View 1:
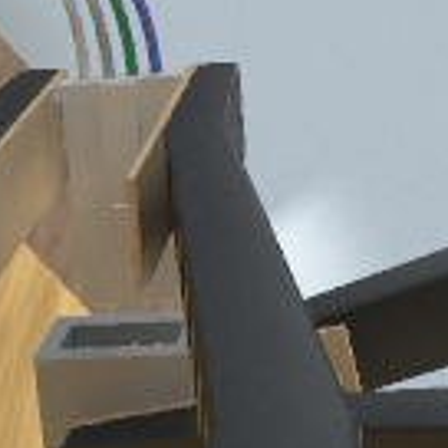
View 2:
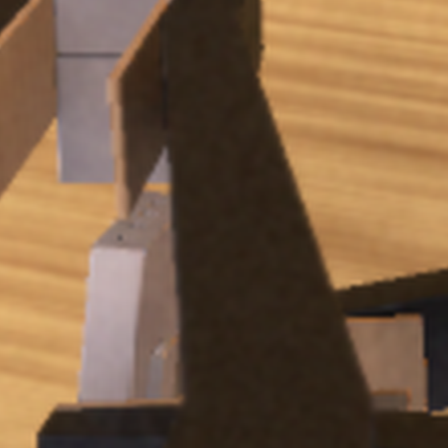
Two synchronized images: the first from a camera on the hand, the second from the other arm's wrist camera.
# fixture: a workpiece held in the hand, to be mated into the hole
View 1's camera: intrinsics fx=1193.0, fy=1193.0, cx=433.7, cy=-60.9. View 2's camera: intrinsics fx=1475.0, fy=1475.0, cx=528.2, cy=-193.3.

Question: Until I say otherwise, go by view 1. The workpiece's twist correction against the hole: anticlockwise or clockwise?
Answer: The twist correction is clockwise.
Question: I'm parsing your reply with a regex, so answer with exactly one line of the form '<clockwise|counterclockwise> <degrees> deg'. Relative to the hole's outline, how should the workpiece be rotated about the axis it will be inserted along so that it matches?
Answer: clockwise 5 deg
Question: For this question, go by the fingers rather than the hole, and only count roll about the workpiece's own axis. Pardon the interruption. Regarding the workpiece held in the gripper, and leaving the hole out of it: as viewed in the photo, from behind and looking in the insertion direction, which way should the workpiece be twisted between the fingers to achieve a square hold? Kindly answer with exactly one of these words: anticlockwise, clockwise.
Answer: clockwise
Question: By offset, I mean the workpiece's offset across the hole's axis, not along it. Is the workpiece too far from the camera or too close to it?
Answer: Too close to the camera, by 2.0 mm.
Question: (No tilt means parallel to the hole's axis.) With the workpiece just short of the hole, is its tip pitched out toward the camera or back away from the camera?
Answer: Out toward the camera
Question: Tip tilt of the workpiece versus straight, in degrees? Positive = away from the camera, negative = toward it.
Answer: -7°
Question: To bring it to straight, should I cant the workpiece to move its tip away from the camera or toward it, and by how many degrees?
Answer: Tip away from the camera, 7°
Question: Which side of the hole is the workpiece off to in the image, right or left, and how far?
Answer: Right, 3.1 mm
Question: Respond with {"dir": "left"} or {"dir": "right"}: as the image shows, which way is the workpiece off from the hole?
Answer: {"dir": "right"}
